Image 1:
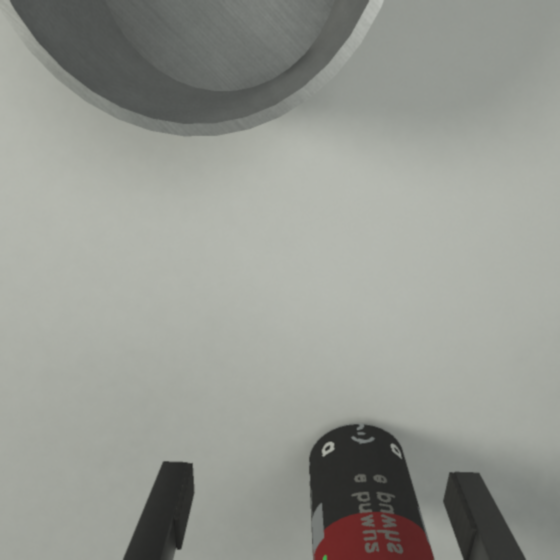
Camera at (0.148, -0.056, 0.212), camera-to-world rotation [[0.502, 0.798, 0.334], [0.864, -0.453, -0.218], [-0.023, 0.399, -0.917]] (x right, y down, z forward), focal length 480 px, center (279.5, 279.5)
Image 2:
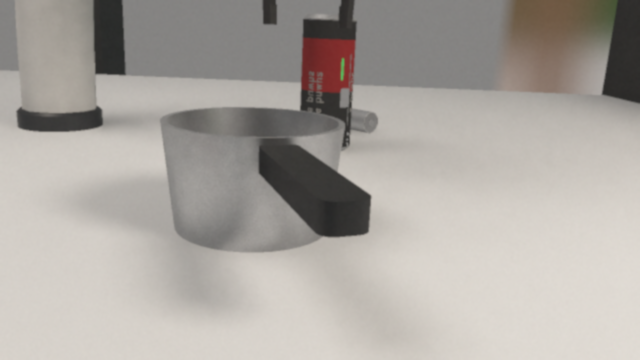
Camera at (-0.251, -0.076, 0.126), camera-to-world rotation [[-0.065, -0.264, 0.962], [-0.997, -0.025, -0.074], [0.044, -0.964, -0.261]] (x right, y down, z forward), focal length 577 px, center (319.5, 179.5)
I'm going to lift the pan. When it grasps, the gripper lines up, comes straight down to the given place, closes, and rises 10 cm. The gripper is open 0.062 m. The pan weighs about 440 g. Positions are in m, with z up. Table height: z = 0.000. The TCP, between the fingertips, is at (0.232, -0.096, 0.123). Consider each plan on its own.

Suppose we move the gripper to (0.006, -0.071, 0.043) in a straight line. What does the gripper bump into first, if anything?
The pan

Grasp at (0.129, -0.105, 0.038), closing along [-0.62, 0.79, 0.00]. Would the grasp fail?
No.

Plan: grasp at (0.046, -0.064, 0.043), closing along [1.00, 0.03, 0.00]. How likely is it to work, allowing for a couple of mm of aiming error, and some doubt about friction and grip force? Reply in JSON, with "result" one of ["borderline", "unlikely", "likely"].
{"result": "likely"}

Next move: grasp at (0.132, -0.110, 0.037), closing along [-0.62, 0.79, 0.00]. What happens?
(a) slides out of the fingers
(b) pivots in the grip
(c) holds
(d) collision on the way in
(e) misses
c

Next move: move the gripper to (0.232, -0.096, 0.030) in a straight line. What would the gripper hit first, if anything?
Nothing

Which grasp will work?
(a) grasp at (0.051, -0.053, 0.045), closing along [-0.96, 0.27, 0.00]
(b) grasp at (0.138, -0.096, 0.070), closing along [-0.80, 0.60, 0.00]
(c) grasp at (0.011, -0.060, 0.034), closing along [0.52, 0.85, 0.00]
(a)

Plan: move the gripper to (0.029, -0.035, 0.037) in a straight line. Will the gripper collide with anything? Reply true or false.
true
